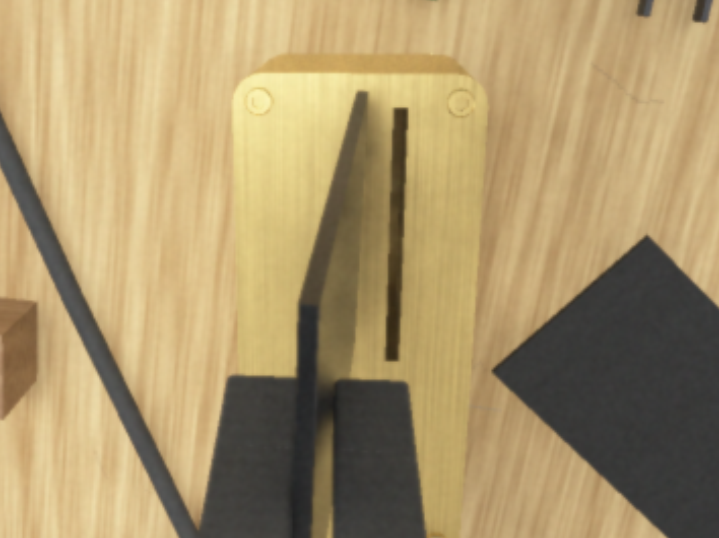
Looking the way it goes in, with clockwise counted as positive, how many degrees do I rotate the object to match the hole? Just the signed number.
-2
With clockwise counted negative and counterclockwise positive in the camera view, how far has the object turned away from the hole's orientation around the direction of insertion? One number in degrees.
-2°
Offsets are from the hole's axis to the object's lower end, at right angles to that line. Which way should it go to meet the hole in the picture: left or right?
Right
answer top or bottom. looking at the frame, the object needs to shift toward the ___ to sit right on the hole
bottom
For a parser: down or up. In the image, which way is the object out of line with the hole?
up
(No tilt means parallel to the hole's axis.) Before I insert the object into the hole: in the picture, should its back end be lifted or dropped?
Lifted
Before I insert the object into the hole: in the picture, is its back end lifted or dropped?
Dropped
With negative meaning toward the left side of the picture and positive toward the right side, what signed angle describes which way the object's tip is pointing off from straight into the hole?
+3°
